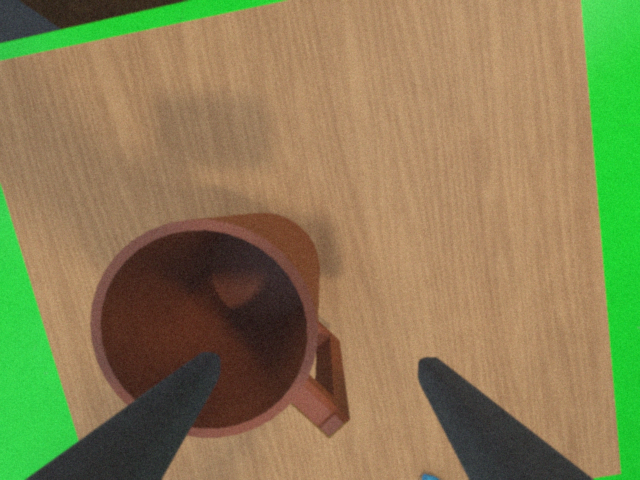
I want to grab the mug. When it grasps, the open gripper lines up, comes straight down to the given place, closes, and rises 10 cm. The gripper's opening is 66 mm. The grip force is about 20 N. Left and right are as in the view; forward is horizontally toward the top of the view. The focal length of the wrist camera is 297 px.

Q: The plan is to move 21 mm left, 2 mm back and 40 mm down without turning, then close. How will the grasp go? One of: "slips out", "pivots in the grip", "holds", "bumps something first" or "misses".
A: holds
